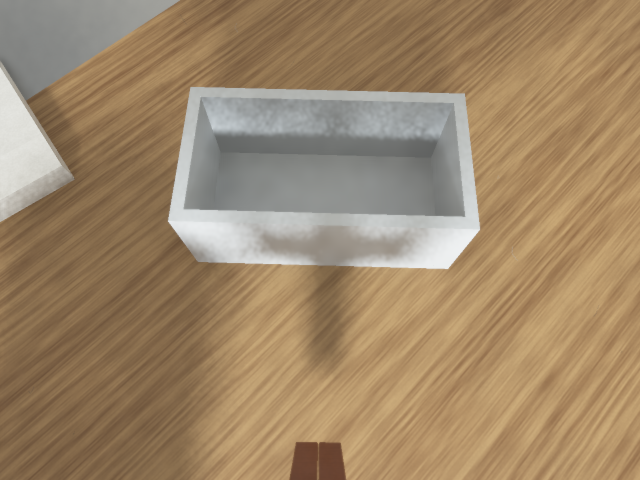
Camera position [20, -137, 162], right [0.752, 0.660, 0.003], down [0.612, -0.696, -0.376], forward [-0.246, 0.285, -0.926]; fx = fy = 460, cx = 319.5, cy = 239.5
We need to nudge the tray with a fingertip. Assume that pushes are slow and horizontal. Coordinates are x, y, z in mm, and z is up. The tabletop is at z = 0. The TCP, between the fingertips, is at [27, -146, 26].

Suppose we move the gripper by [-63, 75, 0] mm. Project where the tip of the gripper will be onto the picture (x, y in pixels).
[326, 154]

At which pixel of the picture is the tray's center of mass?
[324, 186]

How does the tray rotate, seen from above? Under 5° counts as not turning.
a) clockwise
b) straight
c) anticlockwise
b

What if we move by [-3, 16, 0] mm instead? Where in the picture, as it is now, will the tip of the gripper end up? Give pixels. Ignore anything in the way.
[348, 415]

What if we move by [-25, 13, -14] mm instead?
[285, 375]

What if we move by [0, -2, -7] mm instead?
[312, 477]

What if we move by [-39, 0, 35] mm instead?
[181, 353]
